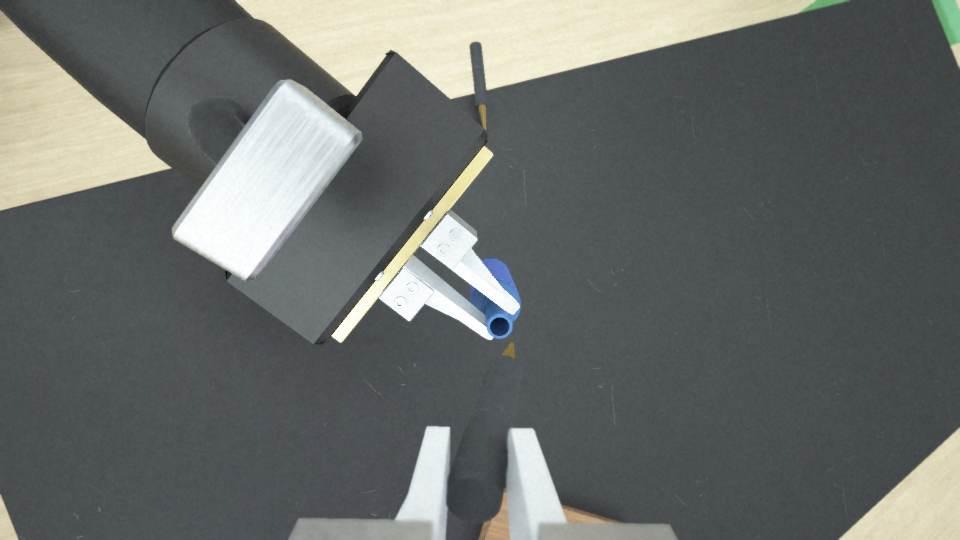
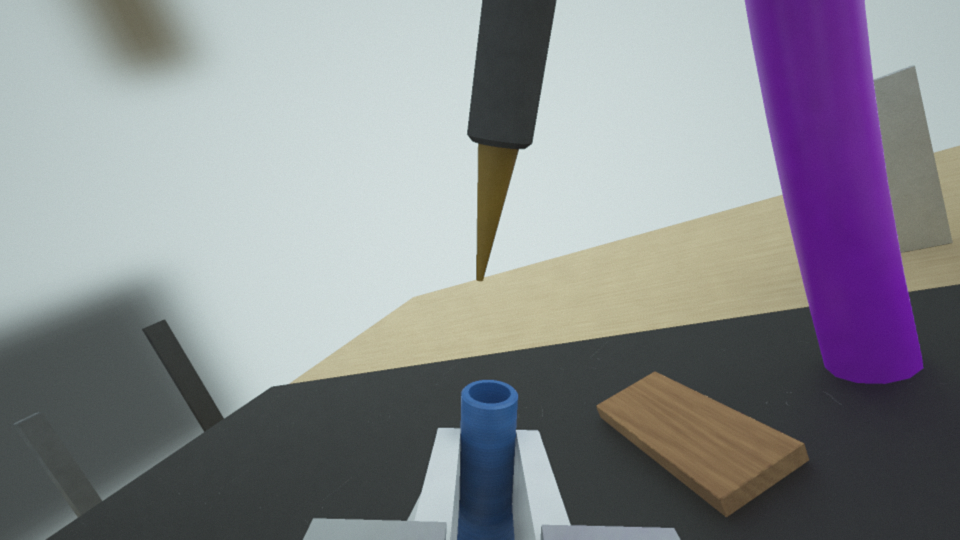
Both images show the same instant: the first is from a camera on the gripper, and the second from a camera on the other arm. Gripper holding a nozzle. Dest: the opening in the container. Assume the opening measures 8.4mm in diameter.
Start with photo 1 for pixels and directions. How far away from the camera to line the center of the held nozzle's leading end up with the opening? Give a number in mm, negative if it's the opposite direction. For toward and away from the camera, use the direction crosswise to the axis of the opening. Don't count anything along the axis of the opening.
0

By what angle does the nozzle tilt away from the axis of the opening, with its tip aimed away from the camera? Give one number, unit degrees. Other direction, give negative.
3

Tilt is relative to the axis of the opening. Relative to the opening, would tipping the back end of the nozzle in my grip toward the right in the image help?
Yes

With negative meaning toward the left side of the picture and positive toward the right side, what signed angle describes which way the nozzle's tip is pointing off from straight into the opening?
+10°

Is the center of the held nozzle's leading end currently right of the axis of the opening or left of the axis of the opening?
Right

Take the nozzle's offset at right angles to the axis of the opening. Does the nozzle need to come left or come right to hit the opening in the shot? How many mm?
Left, 3 mm

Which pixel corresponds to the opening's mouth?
(499, 326)

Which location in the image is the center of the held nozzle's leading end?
(511, 343)

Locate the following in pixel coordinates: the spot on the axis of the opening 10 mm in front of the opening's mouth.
(501, 334)

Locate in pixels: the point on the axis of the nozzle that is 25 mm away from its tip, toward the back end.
(504, 370)

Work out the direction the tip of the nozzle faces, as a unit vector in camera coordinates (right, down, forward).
[0.16, -0.18, 0.97]

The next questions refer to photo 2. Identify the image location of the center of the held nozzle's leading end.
(479, 280)

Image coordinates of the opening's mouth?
(489, 392)

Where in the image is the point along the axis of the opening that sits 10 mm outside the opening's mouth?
(491, 345)

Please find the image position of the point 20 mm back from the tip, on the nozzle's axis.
(494, 175)

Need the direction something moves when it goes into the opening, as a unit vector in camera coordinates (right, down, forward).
[-0.03, 0.97, 0.23]

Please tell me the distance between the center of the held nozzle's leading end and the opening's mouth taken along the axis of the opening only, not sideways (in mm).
22

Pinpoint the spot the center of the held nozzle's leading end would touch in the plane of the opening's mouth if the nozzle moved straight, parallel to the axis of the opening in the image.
(476, 387)

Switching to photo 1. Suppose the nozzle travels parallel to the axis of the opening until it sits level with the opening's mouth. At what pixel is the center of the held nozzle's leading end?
(507, 324)

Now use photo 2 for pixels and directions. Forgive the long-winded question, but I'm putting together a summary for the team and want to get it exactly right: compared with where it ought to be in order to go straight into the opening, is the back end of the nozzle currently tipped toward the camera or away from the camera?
Toward

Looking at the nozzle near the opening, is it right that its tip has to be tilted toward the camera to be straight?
Yes

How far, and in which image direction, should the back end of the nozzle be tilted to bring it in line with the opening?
6° to the left
